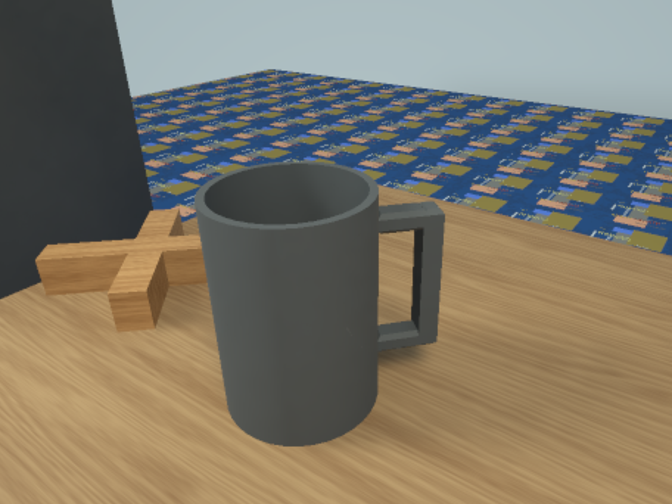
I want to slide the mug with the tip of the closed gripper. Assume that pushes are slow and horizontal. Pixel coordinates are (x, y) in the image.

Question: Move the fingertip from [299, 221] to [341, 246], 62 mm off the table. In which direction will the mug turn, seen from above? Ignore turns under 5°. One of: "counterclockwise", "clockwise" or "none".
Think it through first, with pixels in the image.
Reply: In the image, it goes mostly right.
The center of mass is at [312, 308]. Projected to the push's height, it's at [310, 271].
The push's line passes above the center of mass.
Pushing right, above the center of mass, turns it clockwise.
Answer: clockwise
